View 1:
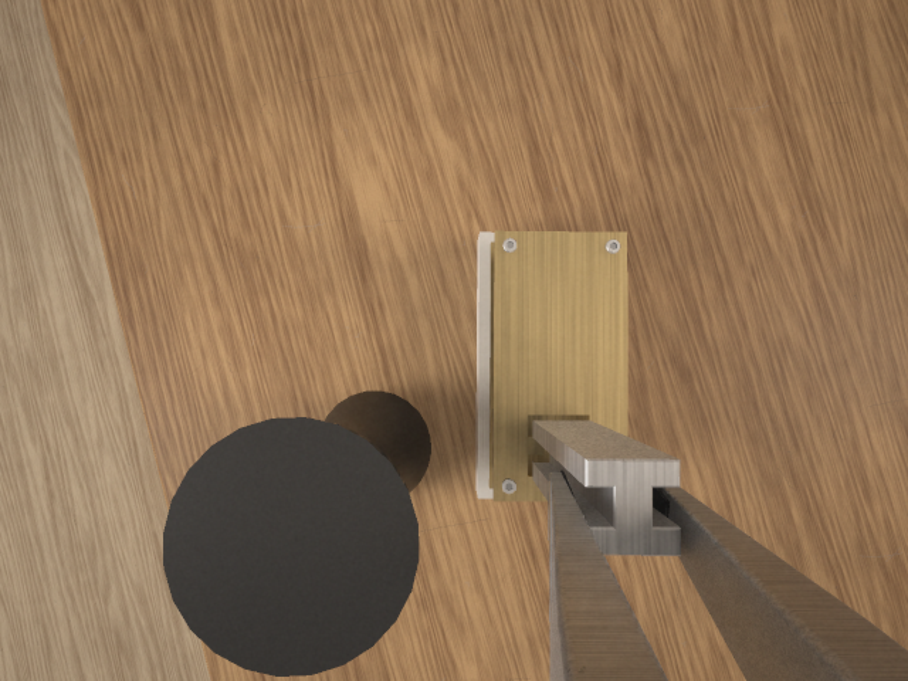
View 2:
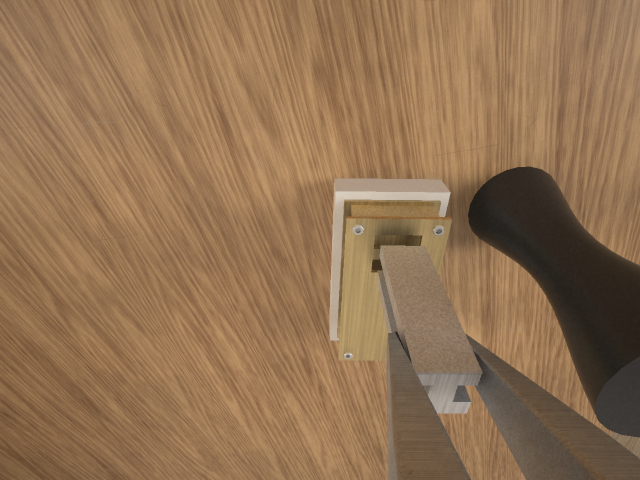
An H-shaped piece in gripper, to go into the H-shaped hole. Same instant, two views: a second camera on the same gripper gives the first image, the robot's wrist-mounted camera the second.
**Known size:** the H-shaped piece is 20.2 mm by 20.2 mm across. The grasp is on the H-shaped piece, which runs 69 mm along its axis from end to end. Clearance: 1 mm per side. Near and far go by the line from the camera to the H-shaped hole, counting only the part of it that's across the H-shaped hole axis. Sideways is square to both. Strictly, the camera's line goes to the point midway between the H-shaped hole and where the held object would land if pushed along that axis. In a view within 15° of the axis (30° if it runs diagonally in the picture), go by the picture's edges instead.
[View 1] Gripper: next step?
It's lined up and straight, so push it straight in.
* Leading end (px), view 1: [561, 449]
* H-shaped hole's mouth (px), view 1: [558, 445]
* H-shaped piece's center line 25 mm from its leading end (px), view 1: [580, 464]
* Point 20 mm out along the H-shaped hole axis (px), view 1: [572, 456]
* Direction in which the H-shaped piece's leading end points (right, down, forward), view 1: [-0.01, 0.04, 1.00]
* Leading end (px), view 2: [399, 263]
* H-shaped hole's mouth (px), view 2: [395, 254]
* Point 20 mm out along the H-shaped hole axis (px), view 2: [404, 280]
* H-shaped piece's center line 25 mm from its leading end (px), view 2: [411, 299]
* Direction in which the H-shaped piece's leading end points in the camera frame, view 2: [0.00, -0.54, 0.84]
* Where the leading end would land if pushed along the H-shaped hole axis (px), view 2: [397, 254]
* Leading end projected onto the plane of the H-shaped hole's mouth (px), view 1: [557, 446]
